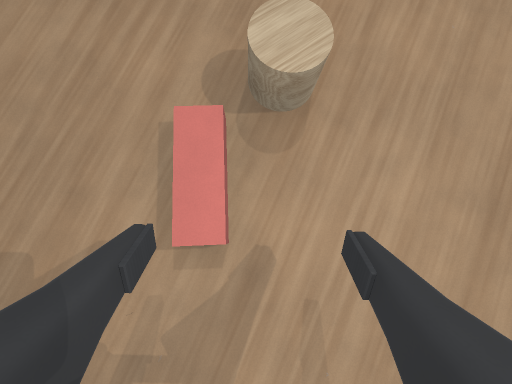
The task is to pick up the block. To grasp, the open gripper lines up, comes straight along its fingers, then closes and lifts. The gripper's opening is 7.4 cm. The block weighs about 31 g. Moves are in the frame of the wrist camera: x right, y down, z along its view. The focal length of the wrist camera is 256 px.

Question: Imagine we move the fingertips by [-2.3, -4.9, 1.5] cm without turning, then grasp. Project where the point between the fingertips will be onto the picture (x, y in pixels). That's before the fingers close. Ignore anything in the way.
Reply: [199, 123]

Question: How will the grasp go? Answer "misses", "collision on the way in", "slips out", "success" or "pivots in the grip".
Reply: misses
